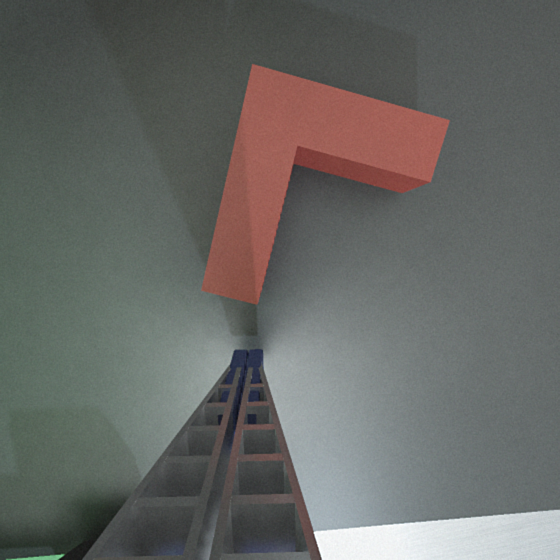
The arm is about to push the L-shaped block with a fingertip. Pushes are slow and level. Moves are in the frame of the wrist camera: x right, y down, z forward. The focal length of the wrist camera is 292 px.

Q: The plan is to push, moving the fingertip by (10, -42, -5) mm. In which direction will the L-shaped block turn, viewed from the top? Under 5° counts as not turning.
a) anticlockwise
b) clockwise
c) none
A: c

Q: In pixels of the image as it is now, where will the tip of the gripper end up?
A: (273, 264)

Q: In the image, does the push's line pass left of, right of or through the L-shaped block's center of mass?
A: Through it
